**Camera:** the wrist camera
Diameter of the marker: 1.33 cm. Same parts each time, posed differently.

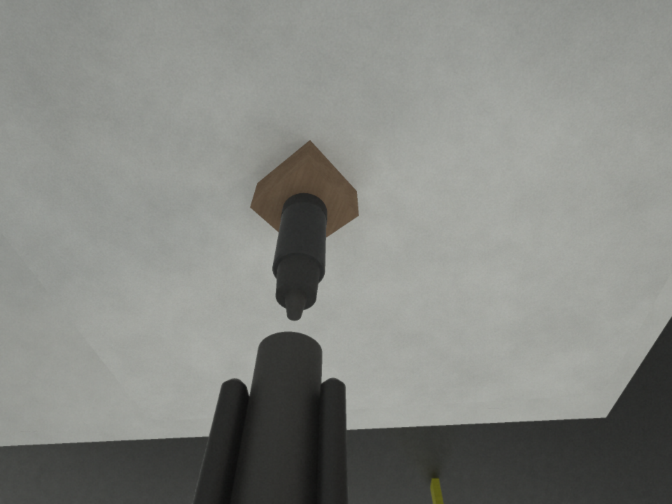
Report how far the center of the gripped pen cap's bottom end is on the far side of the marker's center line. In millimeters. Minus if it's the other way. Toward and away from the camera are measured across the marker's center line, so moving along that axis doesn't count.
0.0
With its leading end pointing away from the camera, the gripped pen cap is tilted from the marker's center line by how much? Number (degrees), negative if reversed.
0.0
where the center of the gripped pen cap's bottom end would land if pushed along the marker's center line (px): (294, 316)

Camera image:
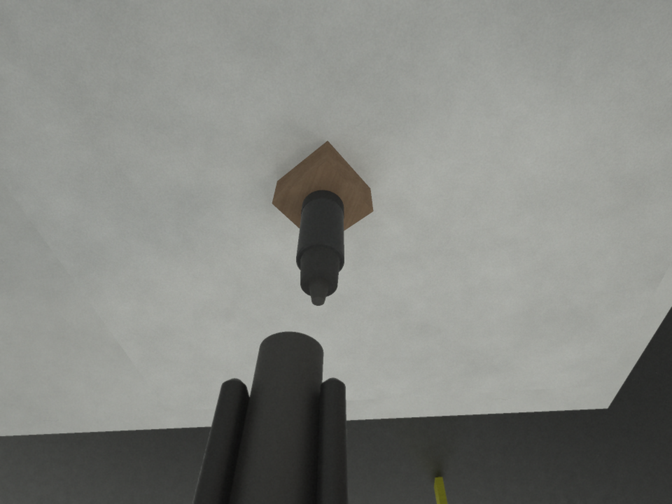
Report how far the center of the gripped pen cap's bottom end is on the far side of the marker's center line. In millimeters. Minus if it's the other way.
-4.1
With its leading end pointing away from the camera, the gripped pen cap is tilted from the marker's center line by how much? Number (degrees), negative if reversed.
-0.1
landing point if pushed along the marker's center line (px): (298, 290)

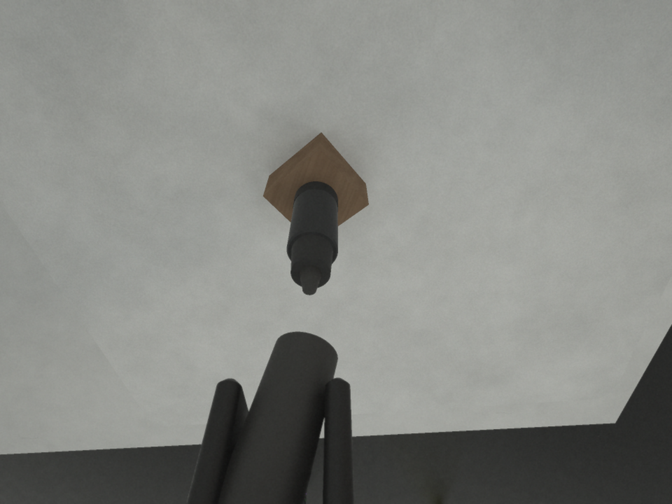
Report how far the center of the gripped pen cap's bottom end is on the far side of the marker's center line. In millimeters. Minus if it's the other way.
+4.8
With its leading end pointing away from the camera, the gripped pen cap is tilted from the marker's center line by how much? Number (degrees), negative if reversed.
-5.3
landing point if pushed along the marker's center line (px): (310, 302)

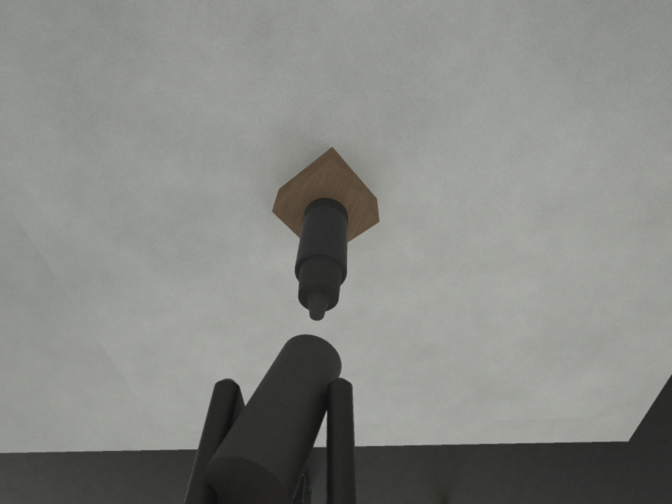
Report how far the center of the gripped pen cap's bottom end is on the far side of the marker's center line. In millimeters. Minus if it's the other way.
+4.6
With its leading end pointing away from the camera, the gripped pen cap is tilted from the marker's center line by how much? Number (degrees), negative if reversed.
+13.9
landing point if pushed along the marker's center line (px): (314, 327)

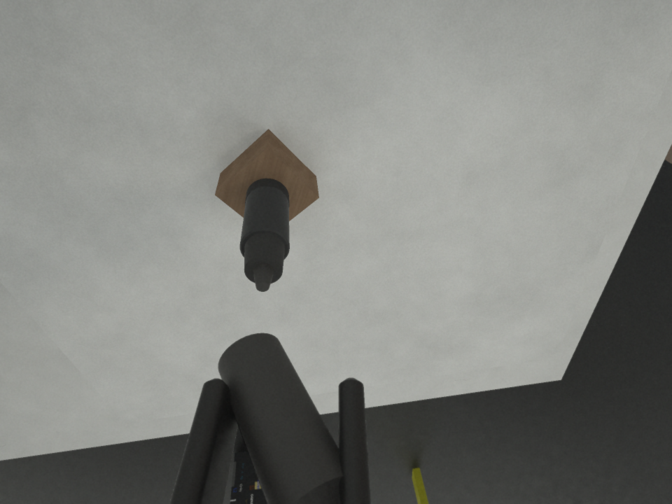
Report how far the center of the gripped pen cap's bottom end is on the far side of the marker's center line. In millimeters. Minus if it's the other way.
+0.7
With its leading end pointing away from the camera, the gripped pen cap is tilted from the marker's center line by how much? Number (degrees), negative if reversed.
+4.8
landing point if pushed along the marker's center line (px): (255, 288)

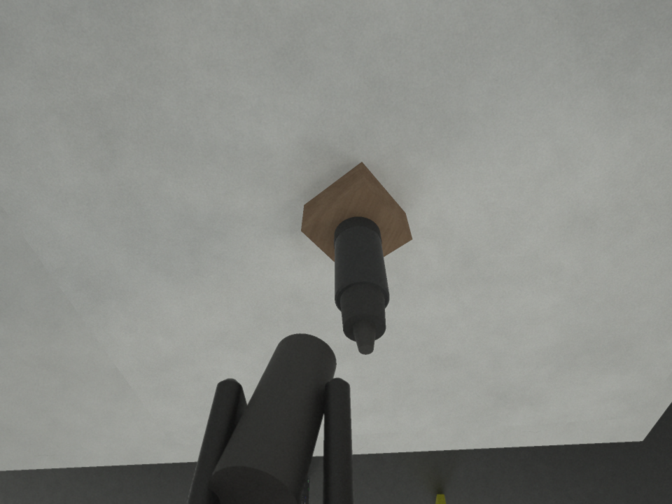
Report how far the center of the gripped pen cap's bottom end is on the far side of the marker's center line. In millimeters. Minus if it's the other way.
+0.5
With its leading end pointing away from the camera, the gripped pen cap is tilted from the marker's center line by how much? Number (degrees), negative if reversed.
+13.9
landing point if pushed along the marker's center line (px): (306, 351)
